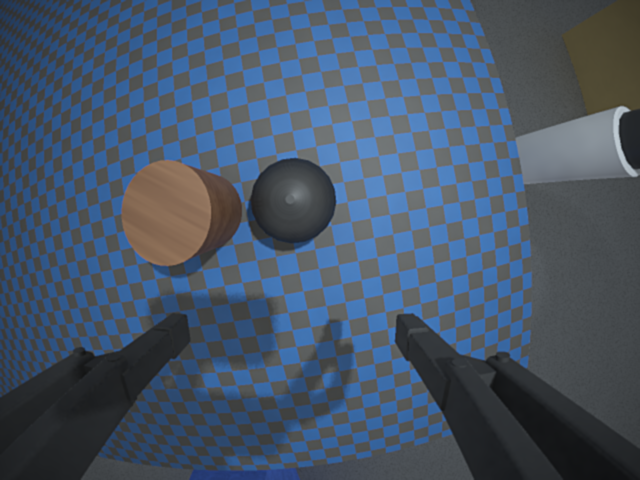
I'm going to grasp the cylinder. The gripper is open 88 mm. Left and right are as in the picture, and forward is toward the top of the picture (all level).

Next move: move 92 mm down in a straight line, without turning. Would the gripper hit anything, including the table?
No.
